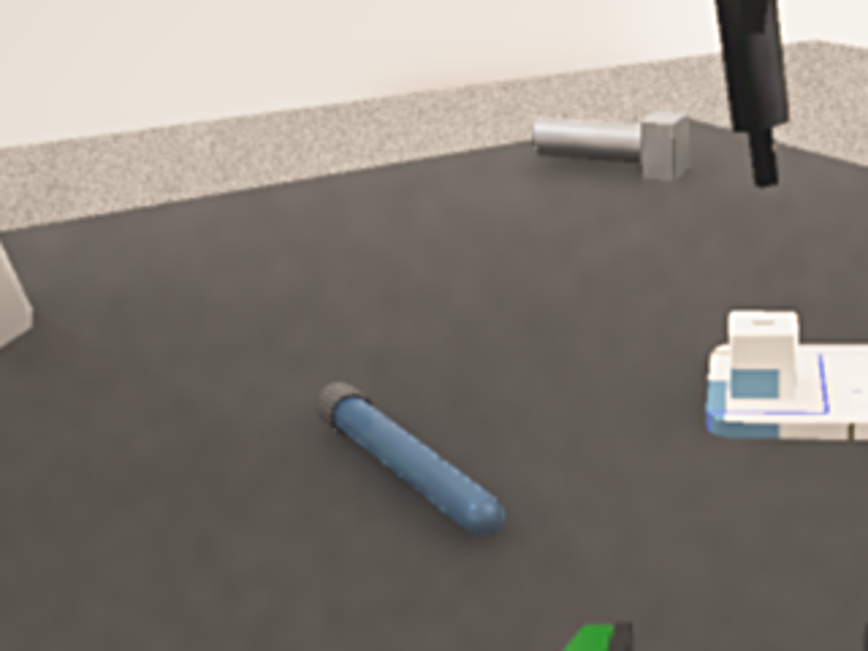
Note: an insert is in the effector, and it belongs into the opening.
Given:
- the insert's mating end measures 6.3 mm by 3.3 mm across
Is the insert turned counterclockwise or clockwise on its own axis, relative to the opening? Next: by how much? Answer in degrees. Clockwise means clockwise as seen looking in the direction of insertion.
Hard to tell from this view: probably between 4 degrees counterclockwise and 53 degrees counterclockwise. A closer look or another angle would help.

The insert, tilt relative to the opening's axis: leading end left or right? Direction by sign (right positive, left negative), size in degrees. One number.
8

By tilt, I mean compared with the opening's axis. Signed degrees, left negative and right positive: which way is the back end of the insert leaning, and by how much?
-8°

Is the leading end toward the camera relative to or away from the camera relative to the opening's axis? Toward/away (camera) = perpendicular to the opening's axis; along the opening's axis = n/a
Toward

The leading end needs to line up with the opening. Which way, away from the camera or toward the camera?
Away

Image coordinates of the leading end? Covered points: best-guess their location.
(768, 184)

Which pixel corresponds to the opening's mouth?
(763, 322)

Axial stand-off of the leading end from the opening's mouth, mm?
36.6 mm

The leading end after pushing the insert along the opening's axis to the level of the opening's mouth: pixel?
(765, 330)

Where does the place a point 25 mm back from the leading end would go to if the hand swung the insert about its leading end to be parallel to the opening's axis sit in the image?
(770, 66)
